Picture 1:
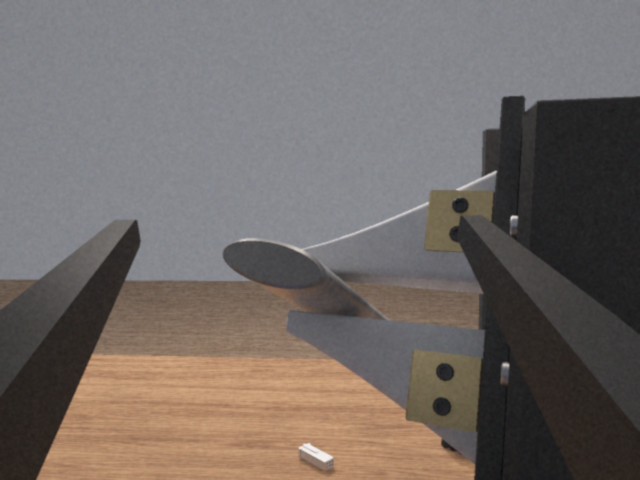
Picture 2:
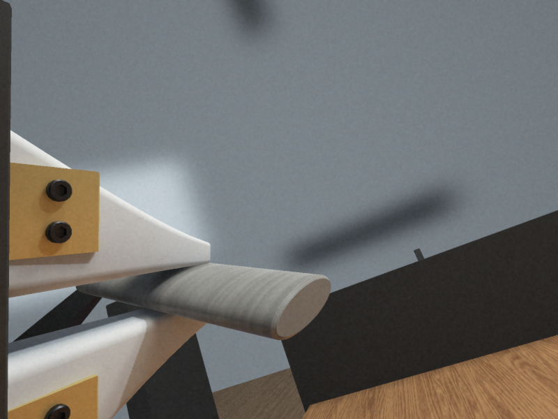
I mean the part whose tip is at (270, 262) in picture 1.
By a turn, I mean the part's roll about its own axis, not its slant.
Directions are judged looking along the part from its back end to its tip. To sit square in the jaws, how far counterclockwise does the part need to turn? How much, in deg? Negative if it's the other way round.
-10
